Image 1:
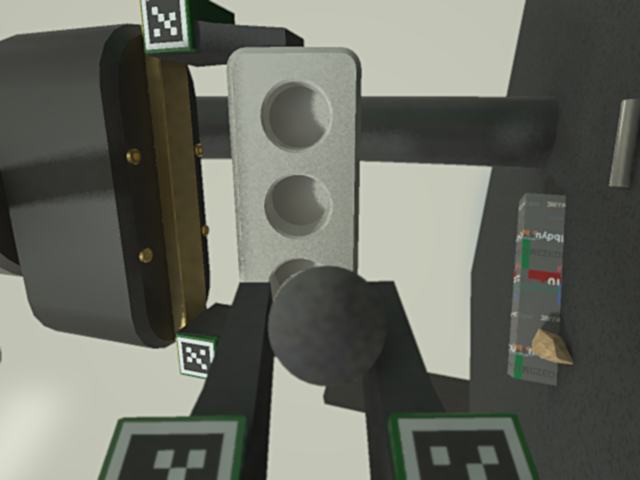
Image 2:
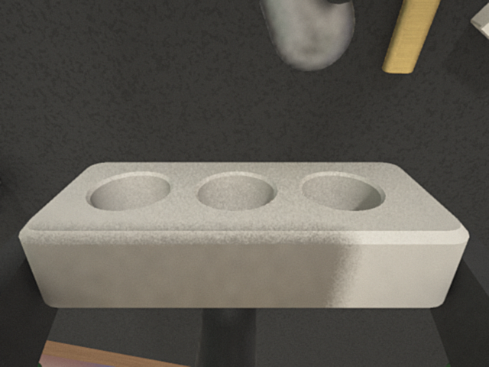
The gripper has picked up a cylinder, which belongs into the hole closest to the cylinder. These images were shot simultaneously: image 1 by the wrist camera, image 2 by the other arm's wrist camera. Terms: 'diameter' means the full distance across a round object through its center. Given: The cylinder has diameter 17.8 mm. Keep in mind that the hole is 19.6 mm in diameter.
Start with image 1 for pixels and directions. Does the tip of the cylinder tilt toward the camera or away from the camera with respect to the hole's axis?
Away

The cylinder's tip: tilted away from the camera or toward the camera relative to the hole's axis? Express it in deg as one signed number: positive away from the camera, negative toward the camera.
+21

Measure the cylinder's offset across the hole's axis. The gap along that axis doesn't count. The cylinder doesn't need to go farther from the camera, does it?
Yes, it does.

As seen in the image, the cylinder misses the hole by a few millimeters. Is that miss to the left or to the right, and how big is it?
To the right, 3.1 mm

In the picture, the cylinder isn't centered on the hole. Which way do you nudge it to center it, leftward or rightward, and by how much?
Leftward, 3.1 mm

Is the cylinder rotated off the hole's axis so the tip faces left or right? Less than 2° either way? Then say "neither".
Left

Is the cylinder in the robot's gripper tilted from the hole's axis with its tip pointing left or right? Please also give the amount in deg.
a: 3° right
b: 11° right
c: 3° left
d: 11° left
c
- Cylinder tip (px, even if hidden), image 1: [309, 305]
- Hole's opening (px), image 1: [300, 287]
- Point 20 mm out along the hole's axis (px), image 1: [297, 315]
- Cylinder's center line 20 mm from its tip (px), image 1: [316, 312]
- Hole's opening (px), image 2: [340, 188]
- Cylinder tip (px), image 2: [322, 67]
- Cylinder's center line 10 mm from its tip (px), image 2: [309, 21]
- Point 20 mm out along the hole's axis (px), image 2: [353, 111]
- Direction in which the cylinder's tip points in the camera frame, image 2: [0.36, 0.87, 0.33]
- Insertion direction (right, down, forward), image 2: [0.00, 0.90, 0.44]
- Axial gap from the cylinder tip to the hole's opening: 29.0 mm
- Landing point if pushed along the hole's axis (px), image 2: [310, 182]
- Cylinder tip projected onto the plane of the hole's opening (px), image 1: [310, 266]
